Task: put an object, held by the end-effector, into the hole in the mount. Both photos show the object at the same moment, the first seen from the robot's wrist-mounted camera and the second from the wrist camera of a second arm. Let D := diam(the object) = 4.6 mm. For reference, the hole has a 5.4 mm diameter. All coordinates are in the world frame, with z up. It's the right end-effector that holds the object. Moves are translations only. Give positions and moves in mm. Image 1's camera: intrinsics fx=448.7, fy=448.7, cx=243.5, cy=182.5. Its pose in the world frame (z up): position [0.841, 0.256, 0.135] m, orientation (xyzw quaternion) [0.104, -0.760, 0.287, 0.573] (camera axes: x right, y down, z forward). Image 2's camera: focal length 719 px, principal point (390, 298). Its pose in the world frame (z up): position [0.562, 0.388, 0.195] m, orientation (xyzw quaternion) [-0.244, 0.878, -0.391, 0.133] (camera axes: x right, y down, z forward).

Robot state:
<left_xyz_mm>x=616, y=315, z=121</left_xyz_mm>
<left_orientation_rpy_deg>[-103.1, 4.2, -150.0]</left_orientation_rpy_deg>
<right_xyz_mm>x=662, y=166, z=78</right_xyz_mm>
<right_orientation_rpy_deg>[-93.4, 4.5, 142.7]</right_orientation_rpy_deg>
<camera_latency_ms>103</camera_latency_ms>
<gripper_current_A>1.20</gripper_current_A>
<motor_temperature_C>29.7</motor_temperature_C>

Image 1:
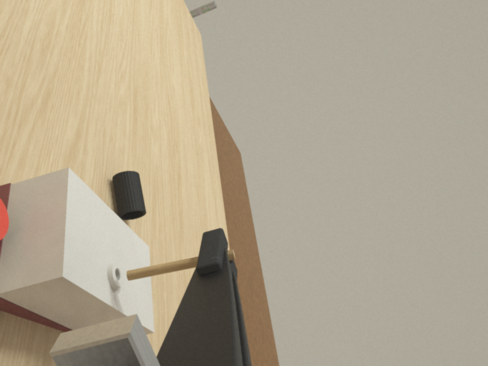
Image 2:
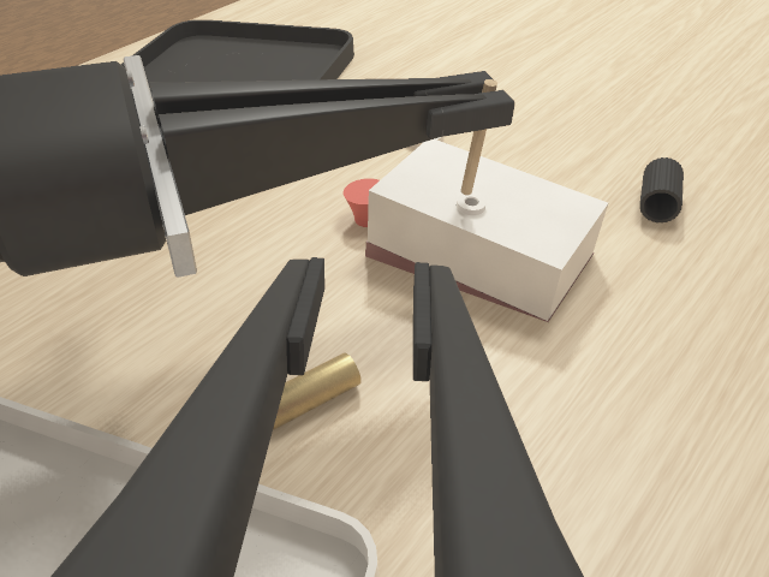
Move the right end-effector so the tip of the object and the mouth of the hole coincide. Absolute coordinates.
x=661, y=163, z=72
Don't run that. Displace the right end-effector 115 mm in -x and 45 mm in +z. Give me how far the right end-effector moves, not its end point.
x=-115, y=0, z=45
